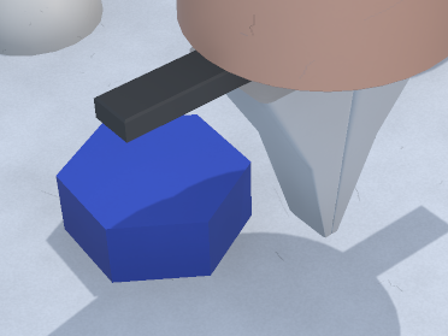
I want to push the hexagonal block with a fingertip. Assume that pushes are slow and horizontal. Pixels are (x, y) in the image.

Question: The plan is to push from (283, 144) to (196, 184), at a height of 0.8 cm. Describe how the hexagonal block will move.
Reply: It slides along with almost no turn.
